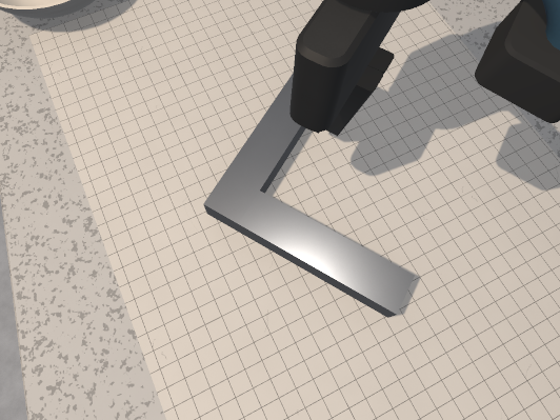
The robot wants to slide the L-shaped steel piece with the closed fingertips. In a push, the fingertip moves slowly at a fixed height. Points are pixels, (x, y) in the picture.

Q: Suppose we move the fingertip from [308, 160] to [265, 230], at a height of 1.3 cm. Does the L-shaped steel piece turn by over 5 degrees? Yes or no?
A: No
